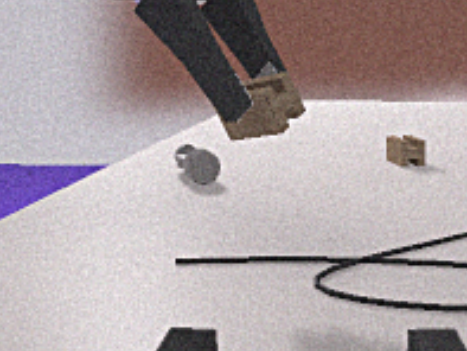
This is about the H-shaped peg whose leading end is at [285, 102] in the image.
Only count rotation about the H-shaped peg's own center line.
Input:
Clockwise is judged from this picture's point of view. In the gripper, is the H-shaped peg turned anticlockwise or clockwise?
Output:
Anticlockwise
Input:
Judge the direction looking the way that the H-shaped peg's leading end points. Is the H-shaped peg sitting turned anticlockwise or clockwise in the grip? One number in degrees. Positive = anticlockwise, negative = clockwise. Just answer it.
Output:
-24
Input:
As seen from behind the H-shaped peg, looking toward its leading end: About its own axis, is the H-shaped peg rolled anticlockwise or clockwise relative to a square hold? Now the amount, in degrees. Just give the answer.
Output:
Clockwise, 24°
